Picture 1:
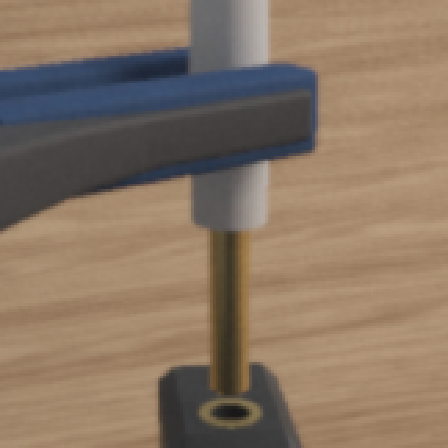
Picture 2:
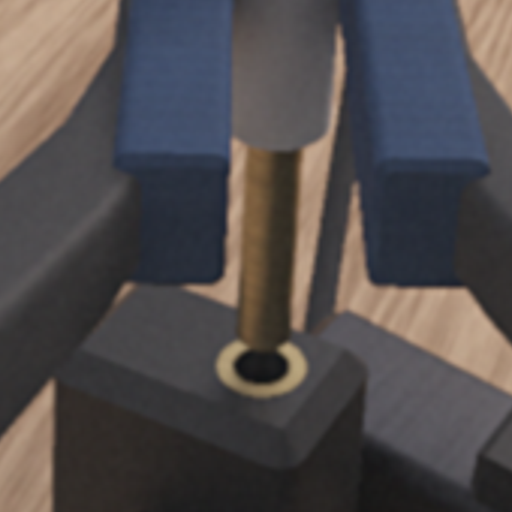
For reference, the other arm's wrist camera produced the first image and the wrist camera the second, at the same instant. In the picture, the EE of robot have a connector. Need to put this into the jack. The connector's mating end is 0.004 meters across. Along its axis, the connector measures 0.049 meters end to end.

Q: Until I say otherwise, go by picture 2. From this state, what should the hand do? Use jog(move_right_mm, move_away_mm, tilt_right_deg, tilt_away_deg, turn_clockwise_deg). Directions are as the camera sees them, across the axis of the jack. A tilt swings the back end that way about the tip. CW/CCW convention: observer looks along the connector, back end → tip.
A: jog(0.0, 0.1, 0, 0, 0)
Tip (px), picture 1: (229, 390)
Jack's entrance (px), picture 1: (230, 412)
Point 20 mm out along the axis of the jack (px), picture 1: (230, 223)
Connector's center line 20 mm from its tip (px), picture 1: (229, 199)
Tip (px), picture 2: (263, 339)
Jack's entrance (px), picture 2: (261, 366)
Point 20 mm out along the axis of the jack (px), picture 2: (276, 125)
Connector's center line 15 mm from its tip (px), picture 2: (274, 158)
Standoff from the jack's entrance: 2 mm
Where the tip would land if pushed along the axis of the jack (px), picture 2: (261, 367)
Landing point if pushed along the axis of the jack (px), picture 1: (229, 413)
